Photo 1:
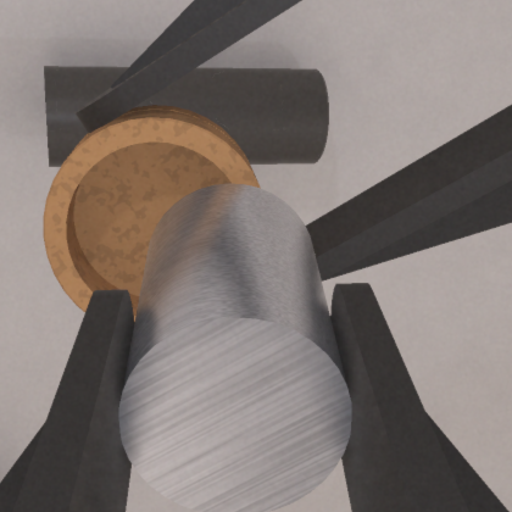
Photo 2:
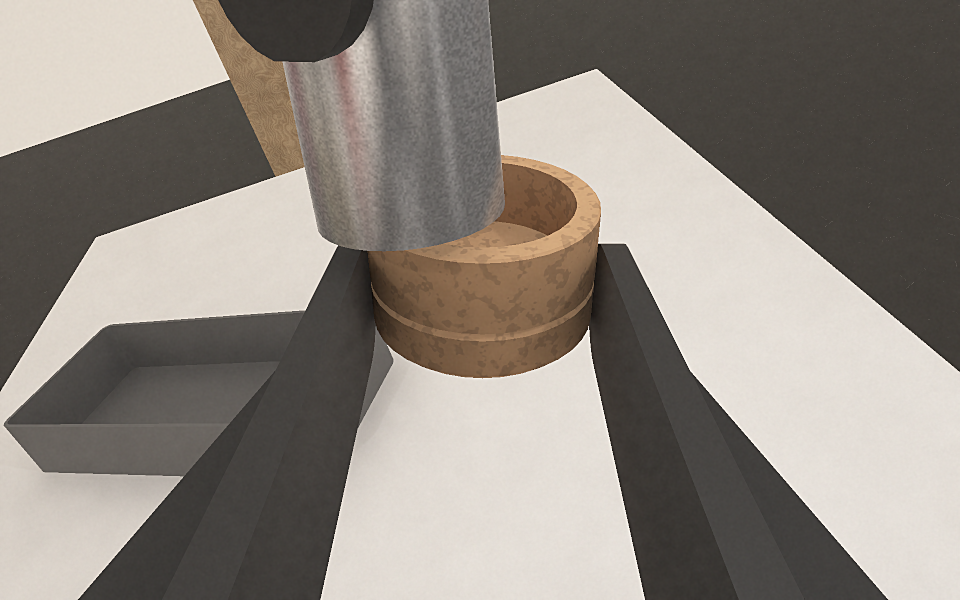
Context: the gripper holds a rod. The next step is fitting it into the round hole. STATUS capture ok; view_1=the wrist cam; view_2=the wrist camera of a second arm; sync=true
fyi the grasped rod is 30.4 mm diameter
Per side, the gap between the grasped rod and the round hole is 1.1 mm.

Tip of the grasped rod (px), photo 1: [230, 264]
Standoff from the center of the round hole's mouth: 2.2 mm

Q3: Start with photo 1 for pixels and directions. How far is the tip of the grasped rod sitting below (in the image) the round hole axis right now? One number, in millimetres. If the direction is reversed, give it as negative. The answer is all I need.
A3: 5.4
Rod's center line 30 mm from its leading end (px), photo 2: [382, 16]

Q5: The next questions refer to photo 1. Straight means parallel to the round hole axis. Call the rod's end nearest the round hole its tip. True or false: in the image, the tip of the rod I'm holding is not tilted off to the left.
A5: True
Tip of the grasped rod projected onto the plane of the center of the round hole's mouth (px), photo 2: [412, 223]
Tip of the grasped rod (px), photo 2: [411, 211]
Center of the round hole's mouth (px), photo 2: [482, 200]
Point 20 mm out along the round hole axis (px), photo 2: [482, 86]
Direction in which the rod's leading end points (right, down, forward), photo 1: [-0.03, -0.47, 0.88]
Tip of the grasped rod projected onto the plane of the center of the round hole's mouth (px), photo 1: [230, 261]

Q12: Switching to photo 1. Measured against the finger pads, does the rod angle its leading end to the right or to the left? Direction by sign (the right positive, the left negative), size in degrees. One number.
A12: 0
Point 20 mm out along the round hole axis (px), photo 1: [153, 262]
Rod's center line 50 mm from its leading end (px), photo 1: [235, 408]

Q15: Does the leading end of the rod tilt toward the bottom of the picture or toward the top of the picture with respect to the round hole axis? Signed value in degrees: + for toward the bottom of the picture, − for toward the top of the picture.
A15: -8

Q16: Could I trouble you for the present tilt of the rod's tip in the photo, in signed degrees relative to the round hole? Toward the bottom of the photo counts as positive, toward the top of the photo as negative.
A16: -8°
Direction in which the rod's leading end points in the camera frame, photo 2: [0.09, 0.88, 0.47]
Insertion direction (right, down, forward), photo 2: [0.00, 0.83, 0.56]
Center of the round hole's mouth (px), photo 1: [157, 233]

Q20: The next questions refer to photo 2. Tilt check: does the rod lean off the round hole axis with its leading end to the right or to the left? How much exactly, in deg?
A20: Right, 5°

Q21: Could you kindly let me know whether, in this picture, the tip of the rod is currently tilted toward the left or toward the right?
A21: The tip is tilted toward the right.
